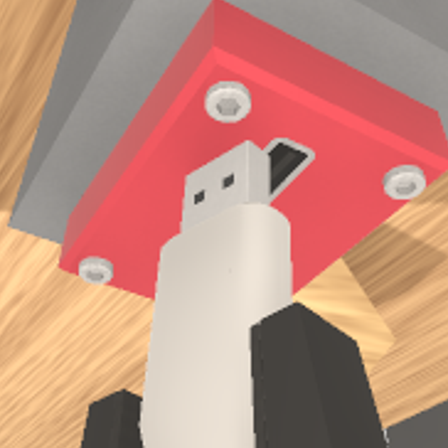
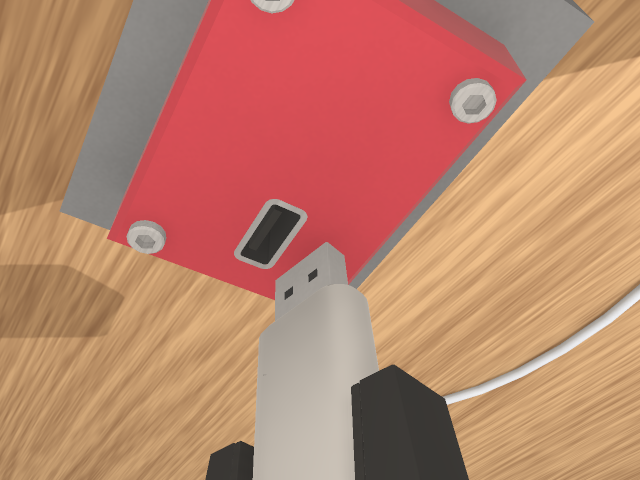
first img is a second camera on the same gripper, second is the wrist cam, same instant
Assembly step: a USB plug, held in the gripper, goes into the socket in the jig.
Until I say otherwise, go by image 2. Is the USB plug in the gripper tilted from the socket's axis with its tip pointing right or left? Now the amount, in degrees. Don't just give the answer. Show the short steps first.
Tip at [309, 267]
30 mm back along its center line: [317, 426]
If it were straight, that would be at [310, 433]
The difference has a component of 6.7 px right
At about 7.91 px/mm, that's 6.7 / 7.91 = 0.8 mm
Its back end leans asin(0.8 / 30) = 2° that way, so its tip points left
So: Left, 2°
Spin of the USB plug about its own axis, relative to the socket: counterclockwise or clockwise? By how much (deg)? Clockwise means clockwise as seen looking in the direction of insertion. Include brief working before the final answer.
Across its tip, its midline runs from [284, 286] to [335, 247]
Matched to the socket, that would run from [292, 291] to [327, 243]
So it's rolled about 17° clockwise
So: Clockwise, 17°
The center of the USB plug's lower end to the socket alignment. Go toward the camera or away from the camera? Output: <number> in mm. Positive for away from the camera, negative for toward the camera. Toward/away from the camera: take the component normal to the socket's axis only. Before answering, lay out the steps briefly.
Image 2: tip at [309, 267], socket at [269, 235]
Image 1: tip at [226, 165], socket at [269, 174]
Let g be the gap along the axis, d the offset away from image 2's camera, and s the offset to the right in image 2
s ≈ 6.7 mm
In image 2 it looks 4.9 mm out along the axis: 0.66 g + 0.75 d - 0.04 s = 4.9
In image 1 it looks -1.6 mm out along the axis: 0.73 g - 0.67 d - 0.11 s = -1.6
Solving: g = 2.8 mm, d = 4.4 mm
So: -4.4
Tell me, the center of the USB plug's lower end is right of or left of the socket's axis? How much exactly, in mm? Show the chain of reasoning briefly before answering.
Tip at [309, 267], socket at [269, 235]
Gap along the axis ≈ 2.9 mm
Pushed straight in, it lands at [309, 256]
Its miss has a component of 40.2 px right
Scale that way ≈ 5.98 px/mm
Offset = 40.2 / 5.98 = 6.7 mm
So: Right, 6.7 mm
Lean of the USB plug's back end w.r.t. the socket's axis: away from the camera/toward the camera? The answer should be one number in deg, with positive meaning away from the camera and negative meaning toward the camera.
-3
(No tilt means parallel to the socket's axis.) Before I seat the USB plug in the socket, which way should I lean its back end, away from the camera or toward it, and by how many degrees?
Away from the camera, by 3 degrees.
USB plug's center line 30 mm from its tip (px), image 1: [216, 371]
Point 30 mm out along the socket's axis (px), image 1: [280, 362]
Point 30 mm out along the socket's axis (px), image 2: [258, 393]
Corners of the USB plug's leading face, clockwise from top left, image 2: [274, 280], [326, 240], [345, 255], [293, 293]
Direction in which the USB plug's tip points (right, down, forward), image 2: [-0.05, -0.62, 0.78]
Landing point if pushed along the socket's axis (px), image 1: [226, 151]
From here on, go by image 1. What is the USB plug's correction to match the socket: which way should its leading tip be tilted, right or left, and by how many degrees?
Left, 2 degrees
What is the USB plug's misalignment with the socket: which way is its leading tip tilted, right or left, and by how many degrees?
Right, 2 degrees
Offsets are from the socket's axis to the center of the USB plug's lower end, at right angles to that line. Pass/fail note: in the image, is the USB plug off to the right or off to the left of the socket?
Off to the left
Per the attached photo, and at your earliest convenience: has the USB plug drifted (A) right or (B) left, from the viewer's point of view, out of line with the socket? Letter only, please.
B
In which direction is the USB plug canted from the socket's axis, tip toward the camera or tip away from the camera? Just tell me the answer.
Toward
